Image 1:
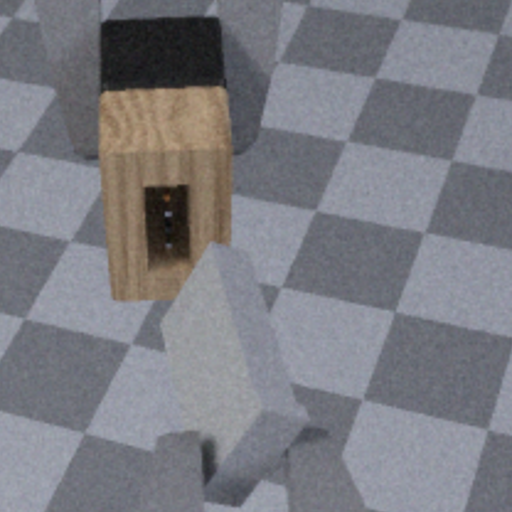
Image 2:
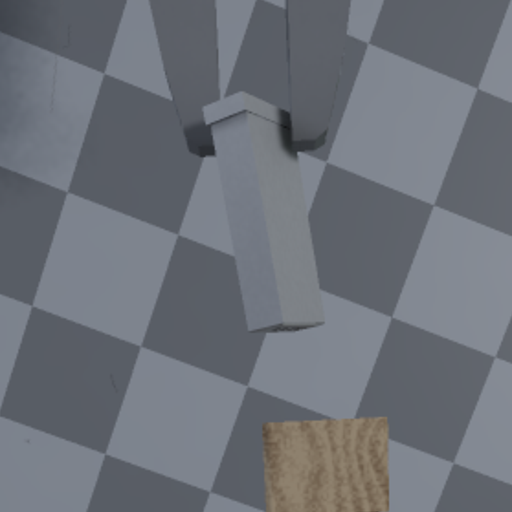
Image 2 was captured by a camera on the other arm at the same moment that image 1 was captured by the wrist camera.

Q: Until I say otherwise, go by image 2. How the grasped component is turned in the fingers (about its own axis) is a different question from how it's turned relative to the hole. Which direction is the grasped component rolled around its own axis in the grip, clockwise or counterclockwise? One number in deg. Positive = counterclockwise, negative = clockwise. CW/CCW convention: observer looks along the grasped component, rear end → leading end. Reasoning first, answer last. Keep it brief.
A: Across its leading end, its midline runs from (272, 332) to (305, 324)
Square in the fingers, that would run from (269, 332) to (307, 325)
So it's rolled about 28° clockwise
So: -28
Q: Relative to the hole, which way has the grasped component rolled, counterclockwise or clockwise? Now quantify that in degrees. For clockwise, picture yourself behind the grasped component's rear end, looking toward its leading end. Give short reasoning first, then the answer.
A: Across its leading end, its midline runs from (272, 332) to (305, 324)
Matched to the hole, that would run from (269, 332) to (307, 325)
So it's rolled about 28° clockwise
So: clockwise, 28 degrees
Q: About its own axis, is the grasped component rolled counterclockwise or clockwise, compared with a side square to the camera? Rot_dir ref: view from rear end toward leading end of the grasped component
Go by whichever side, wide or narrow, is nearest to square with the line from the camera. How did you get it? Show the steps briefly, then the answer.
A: Across its leading end, its midline runs from (272, 332) to (305, 324)
Square to the camera, that would run from (270, 332) to (307, 325)
So it's rolled about 25° clockwise
So: clockwise
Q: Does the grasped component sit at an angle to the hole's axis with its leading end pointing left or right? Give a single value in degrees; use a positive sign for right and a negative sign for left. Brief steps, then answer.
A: Leading end at (288, 328)
20 mm back along its center line: (260, 167)
If it were straight, that would be at (282, 165)
The difference has a component of 21.8 px left
At about 7.9 px/mm, that's 21.8 / 7.9 = 2.8 mm
Its rear end leans asin(2.8 / 20) = 8° that way, so its leading end points right
So: +8
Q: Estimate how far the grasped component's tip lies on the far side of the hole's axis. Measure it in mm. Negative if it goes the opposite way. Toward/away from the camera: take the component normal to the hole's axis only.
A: -2.0
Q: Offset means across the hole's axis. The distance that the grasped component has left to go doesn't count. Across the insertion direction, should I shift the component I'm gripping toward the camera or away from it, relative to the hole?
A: I should shift it away from the camera.
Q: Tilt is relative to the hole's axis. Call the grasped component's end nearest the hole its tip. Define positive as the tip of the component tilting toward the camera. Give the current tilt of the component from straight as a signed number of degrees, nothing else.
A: -2
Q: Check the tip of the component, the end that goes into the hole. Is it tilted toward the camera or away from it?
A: Away from it
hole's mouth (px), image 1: (168, 230)
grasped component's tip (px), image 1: (202, 287)
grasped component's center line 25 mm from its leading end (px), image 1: (247, 449)
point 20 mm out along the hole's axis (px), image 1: (173, 349)
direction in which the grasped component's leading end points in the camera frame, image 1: [-0.16, -0.80, 0.58]
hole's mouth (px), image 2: (319, 421)
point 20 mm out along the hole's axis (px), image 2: (314, 266)
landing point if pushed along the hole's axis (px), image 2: (292, 422)
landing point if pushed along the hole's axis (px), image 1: (198, 217)
